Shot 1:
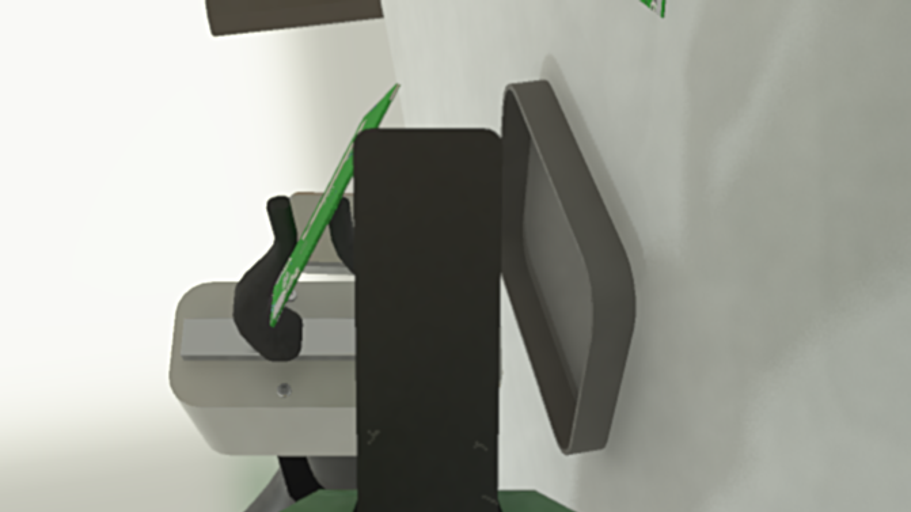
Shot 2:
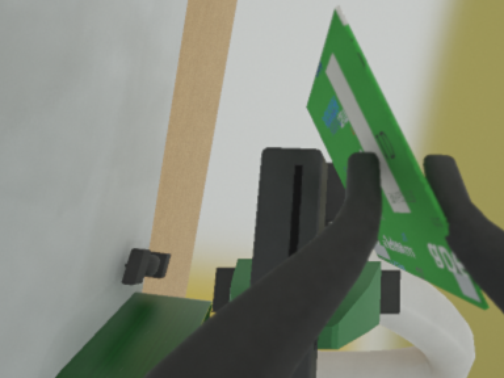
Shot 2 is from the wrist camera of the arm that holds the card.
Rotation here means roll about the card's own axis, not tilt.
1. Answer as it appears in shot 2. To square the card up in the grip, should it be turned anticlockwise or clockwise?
clockwise

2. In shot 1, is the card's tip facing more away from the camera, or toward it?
toward

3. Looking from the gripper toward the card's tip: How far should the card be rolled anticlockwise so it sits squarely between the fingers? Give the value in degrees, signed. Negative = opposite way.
-29

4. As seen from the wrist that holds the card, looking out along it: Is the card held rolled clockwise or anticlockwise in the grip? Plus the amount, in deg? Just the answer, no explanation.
anticlockwise, 29°
